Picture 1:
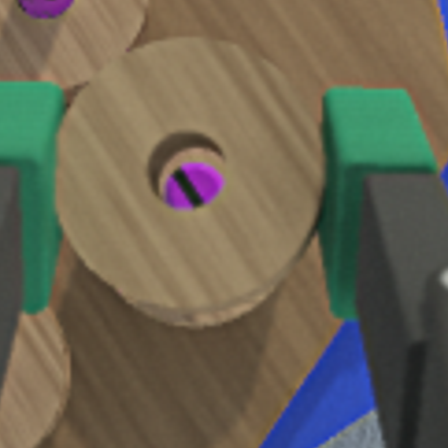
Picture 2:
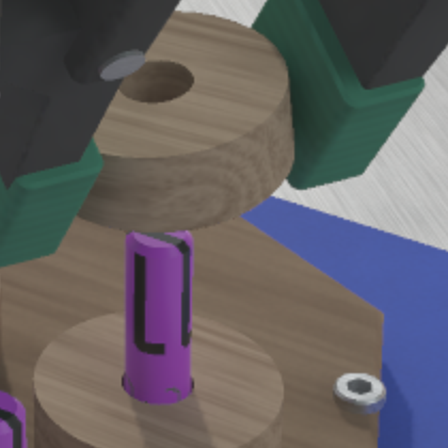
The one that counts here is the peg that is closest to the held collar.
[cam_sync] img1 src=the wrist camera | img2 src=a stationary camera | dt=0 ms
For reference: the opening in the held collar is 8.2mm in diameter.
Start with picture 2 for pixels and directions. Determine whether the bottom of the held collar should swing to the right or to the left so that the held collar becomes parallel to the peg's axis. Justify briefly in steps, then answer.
Bottom at (163, 156)
10 mm back along its center line: (155, 81)
If it were straight, that would be at (164, 78)
The difference has a component of 9.0 px to the left
At about 9.4 px/mm, that's 9.0 / 9.4 = 1.0 mm
Its top leans asin(1.0 / 10) = 6° that way, so its bottom points to the right
Final answer: Left

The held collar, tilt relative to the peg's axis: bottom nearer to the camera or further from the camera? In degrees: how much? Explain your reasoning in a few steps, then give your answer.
If it were straight, the held collar would be seen about 57° from end-on
It's seen about 55° from end-on
Its top leans 57 - 55 = 2° nearer to the camera, so its bottom points further from the camera
Final answer: Further, 2°

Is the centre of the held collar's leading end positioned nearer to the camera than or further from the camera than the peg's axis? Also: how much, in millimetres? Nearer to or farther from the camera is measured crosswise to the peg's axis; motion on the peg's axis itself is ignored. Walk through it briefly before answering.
Bottom at (163, 156), peg at (159, 233)
Gap along the axis ≈ 10.4 mm
Pushed straight on, it lands at (162, 236)
Its miss has a component of 3.1 px nearer to the camera
Scale that way ≈ 5.08 px/mm
Offset = 3.1 / 5.08 = 0.6 mm
Final answer: Nearer, 0.6 mm
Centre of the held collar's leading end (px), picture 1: (196, 185)
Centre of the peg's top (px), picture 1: (195, 192)
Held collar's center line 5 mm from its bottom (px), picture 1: (191, 177)
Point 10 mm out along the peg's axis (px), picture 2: (160, 156)
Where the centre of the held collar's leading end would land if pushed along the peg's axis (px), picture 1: (195, 199)

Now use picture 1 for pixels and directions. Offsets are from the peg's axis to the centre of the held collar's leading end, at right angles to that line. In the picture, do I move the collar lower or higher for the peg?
Move it higher in the picture.
